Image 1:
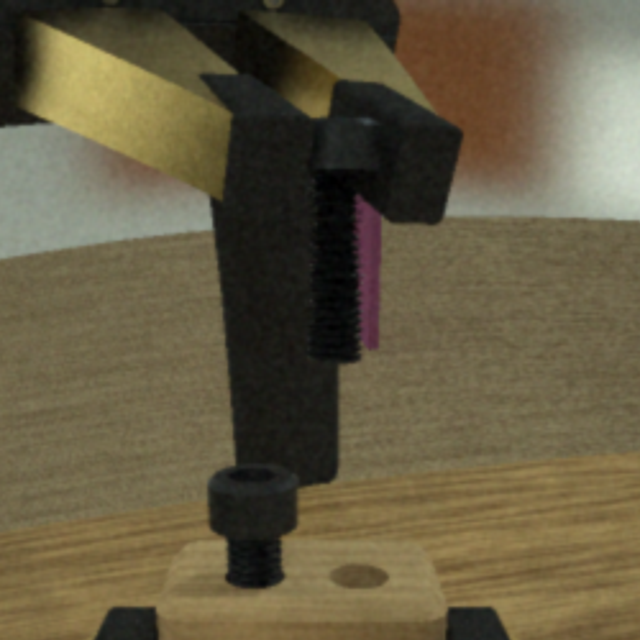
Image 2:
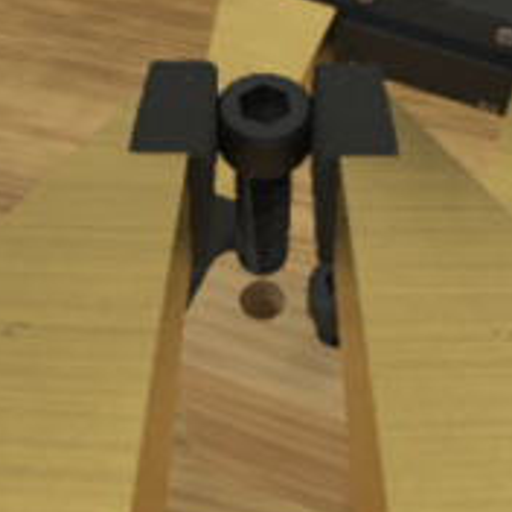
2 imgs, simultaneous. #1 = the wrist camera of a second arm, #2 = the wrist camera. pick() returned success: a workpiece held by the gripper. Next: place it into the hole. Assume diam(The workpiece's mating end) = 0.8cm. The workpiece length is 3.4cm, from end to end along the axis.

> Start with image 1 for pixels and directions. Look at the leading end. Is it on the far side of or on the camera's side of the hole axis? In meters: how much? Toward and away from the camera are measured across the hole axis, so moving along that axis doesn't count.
0.0088 m to the far side
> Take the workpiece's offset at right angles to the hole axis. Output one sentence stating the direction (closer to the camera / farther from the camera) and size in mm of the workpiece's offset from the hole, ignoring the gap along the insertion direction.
The workpiece is 8.8 mm farther from the camera.
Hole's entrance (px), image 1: (358, 576)
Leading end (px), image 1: (334, 360)
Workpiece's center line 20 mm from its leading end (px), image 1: (335, 218)
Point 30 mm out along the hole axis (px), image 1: (364, 366)
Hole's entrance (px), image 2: (262, 299)
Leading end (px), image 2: (262, 255)
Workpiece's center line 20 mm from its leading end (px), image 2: (263, 173)
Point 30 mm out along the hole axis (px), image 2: (264, 200)
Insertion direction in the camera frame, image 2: [-0.02, 0.66, 0.75]
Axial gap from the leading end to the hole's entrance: 0.0293 m
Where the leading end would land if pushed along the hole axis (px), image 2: (261, 347)
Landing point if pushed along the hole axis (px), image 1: (331, 551)
